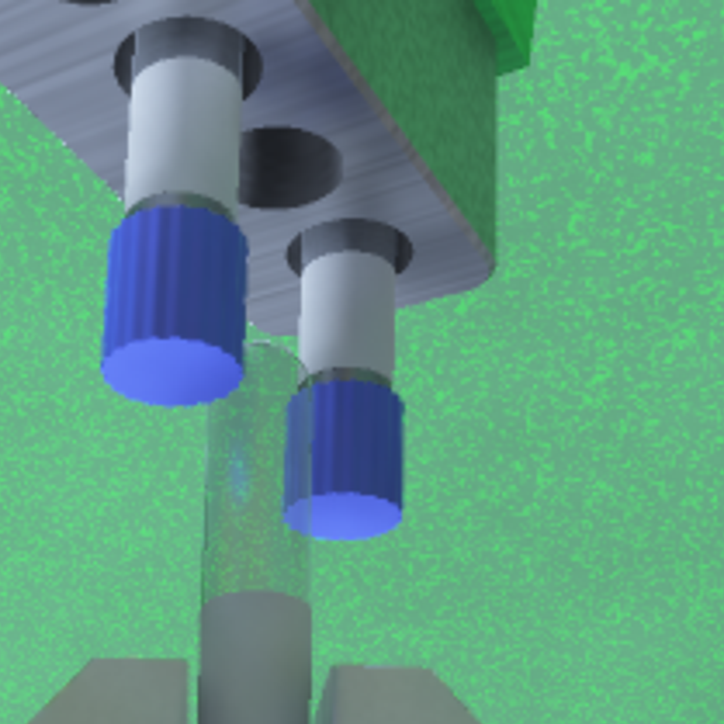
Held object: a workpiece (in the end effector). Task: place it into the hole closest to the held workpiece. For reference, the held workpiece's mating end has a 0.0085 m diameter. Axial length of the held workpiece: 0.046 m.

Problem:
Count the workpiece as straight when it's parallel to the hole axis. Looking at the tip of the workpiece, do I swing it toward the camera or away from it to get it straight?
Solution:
Toward
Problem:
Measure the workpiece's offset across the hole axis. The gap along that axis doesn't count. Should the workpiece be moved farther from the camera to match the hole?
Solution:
Yes
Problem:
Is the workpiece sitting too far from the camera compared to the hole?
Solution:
No
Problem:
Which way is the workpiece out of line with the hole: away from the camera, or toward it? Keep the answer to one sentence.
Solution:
It is out of line toward the camera.
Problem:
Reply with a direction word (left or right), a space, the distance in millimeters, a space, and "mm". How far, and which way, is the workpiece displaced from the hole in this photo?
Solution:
left 1 mm
